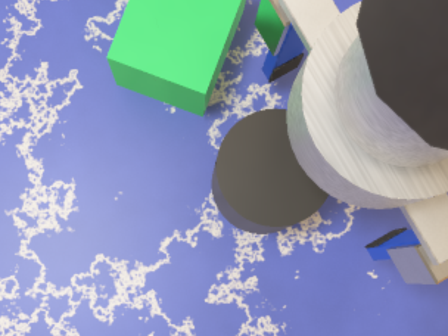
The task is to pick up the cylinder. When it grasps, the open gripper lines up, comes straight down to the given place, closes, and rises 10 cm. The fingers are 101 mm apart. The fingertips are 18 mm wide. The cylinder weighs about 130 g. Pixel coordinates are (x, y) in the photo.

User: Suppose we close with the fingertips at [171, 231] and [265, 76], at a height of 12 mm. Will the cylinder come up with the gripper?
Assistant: No
